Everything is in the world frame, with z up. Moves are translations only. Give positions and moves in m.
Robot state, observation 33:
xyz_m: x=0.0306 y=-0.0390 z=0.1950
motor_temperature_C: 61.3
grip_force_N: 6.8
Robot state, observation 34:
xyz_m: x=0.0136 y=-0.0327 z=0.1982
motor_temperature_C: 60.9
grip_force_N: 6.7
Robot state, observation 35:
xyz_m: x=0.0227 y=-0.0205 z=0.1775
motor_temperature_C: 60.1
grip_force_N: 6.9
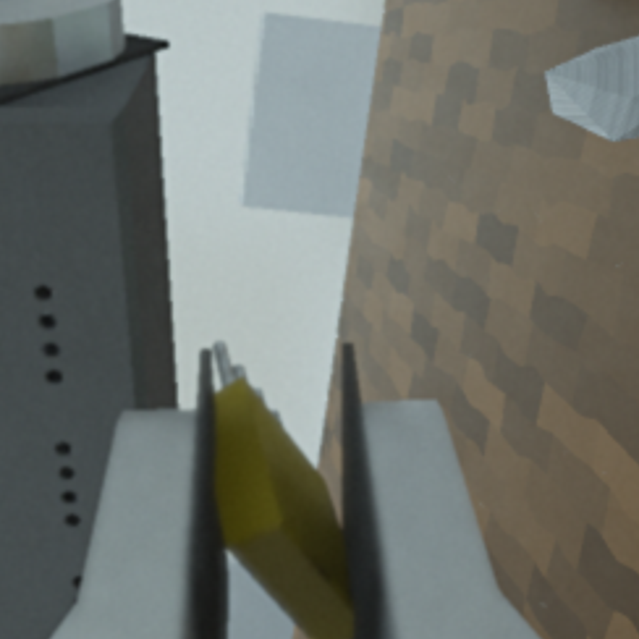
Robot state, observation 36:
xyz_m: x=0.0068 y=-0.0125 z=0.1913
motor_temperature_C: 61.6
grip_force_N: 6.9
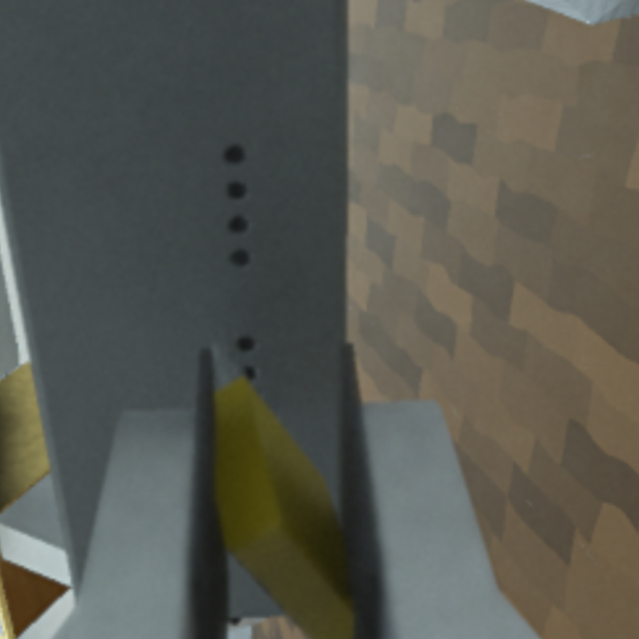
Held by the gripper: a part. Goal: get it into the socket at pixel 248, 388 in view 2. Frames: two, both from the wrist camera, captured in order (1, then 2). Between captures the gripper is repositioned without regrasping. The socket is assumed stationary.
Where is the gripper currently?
x=0.0068 y=-0.0125 z=0.1913

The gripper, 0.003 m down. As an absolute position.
x=0.0068 y=-0.0125 z=0.1883

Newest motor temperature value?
61.6 C
